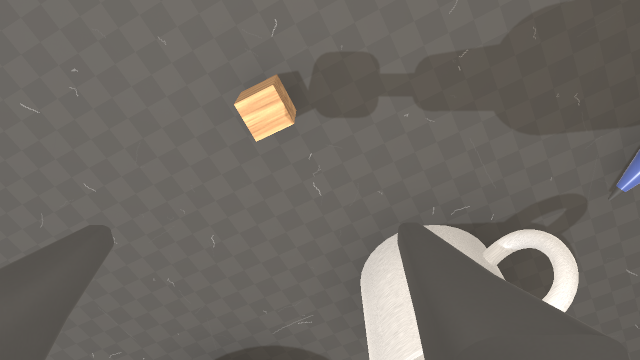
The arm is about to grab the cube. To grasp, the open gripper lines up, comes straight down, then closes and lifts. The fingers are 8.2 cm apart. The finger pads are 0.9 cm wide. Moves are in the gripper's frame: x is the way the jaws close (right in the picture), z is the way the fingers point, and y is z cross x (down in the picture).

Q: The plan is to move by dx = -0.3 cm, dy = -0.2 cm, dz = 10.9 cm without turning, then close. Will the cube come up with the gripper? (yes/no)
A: yes

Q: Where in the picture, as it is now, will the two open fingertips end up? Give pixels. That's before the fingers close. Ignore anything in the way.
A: (197, 111) and (358, 109)
